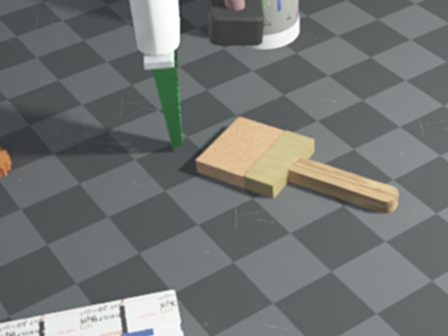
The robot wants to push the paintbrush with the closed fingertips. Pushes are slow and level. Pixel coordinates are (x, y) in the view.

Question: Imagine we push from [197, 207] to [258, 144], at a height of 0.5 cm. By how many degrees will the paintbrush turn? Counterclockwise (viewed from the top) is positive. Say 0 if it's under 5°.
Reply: -31
